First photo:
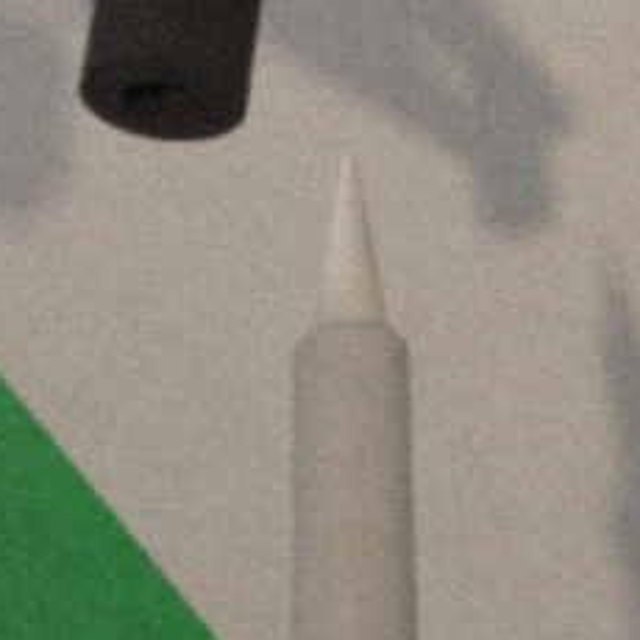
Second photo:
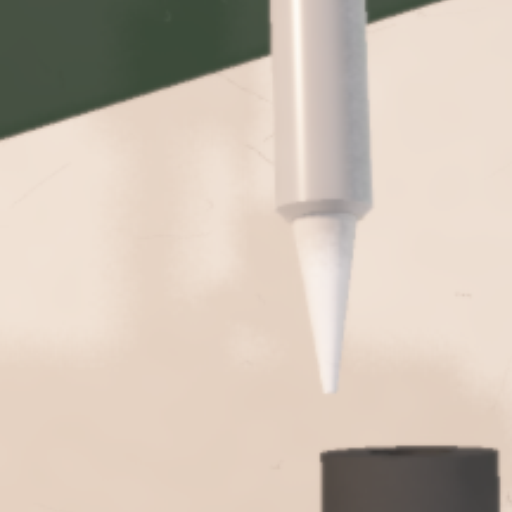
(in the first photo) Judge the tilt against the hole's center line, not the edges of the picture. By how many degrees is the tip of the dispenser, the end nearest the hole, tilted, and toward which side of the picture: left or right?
6° to the left
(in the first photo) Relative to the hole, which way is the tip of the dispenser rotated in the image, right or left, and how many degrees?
Left, 6 degrees
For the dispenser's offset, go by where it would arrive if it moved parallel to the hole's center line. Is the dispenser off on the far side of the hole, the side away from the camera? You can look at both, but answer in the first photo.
No
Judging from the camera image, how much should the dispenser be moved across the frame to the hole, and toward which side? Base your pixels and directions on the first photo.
17.0 mm toward the left
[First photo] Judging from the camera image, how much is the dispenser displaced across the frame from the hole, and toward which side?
17.0 mm toward the right
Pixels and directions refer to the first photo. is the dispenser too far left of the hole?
no
